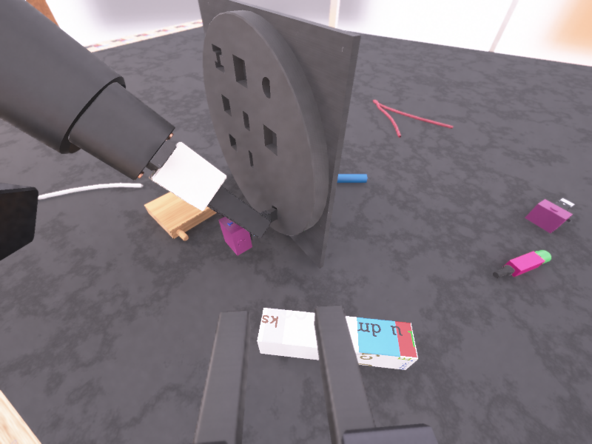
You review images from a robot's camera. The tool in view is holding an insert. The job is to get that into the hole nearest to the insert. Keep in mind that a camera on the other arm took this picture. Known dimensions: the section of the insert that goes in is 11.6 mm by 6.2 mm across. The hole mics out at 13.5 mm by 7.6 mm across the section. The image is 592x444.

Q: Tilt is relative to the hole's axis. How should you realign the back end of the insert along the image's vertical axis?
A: Tilt it up
